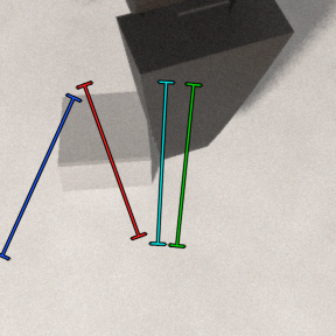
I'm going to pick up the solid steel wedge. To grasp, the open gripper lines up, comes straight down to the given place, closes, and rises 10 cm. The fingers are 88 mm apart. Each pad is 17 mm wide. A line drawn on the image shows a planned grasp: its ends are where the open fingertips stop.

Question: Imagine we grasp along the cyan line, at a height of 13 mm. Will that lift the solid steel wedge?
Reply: No.
